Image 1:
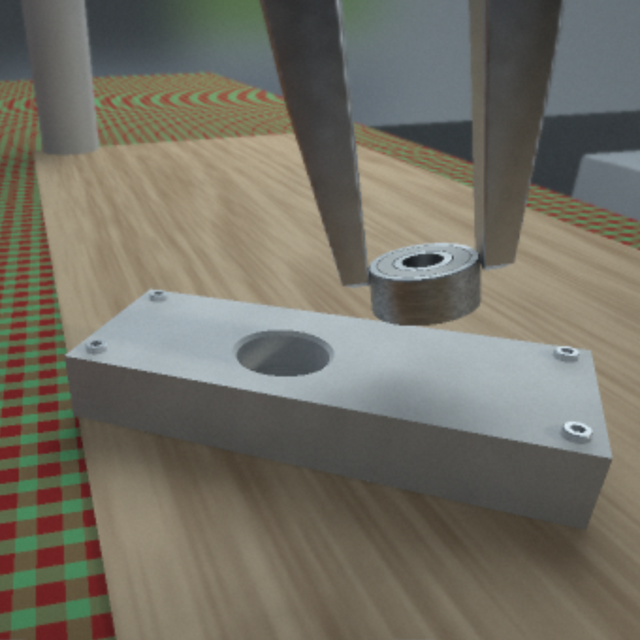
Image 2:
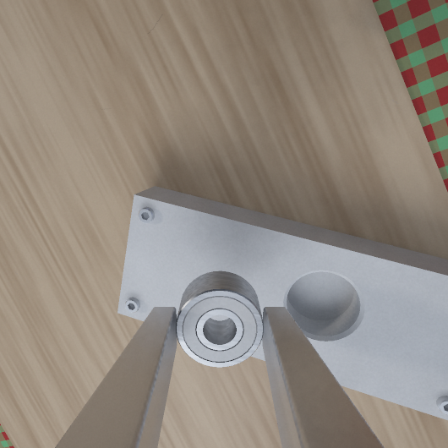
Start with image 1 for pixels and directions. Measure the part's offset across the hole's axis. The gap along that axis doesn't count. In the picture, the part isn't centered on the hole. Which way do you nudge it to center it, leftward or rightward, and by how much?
Leftward, 29.3 mm
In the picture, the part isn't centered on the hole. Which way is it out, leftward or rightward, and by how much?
Rightward, 29.3 mm
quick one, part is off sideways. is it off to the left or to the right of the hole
to the right
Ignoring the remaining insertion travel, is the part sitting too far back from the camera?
No.
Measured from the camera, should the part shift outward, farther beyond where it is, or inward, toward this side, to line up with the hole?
Outward
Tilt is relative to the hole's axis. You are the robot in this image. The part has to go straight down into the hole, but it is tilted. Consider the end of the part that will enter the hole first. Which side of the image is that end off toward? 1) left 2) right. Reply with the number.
2
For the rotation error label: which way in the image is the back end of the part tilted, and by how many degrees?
Left, 11°
